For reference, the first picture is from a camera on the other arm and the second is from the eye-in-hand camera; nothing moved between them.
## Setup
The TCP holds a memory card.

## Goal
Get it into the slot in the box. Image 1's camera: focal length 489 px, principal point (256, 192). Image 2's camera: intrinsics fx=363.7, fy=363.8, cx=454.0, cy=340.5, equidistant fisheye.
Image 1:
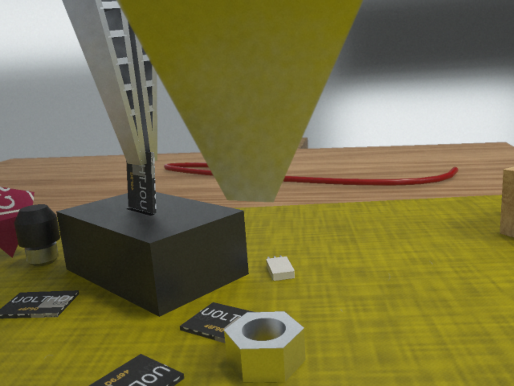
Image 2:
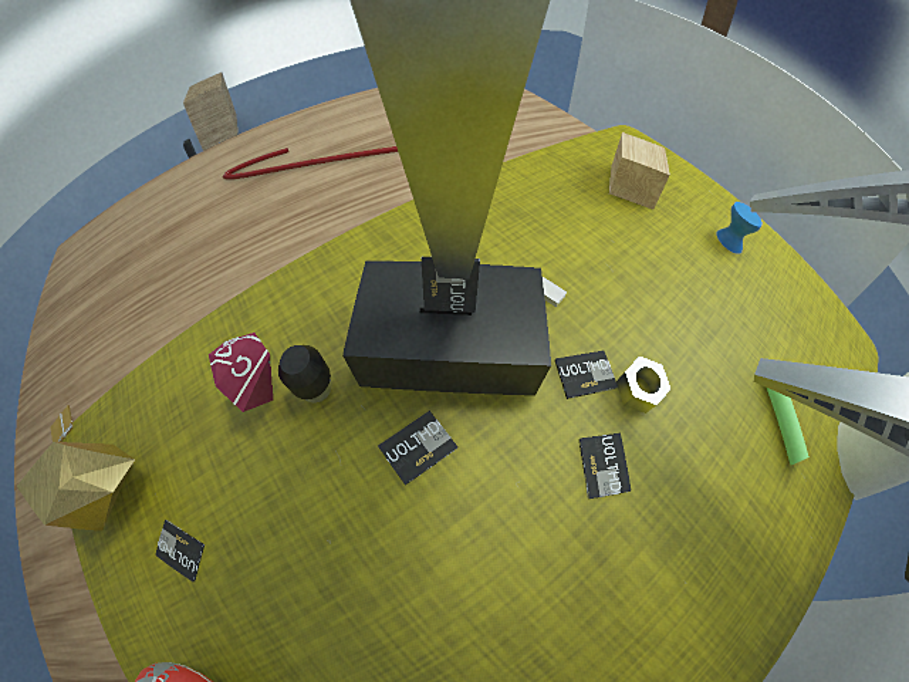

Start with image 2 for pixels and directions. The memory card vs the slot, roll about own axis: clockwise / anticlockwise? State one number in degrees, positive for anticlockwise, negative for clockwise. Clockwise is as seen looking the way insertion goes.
0
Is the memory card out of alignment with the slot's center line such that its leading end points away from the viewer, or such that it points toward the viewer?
toward
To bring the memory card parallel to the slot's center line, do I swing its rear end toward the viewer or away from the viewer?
toward
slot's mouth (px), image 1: (139, 211)
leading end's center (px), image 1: (141, 210)
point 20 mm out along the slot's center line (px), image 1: (135, 175)
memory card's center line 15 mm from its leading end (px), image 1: (140, 182)
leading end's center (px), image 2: (449, 309)
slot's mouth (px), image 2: (445, 311)
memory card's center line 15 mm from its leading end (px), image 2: (450, 287)
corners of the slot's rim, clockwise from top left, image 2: (419, 307), (471, 309), (471, 315), (419, 312)
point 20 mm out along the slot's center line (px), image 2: (445, 284)
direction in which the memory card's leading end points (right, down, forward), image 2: [-0.02, 0.59, 0.81]
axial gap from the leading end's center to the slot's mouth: 1.2 mm
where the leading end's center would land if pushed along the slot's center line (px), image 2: (449, 311)
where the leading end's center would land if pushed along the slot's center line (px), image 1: (142, 212)
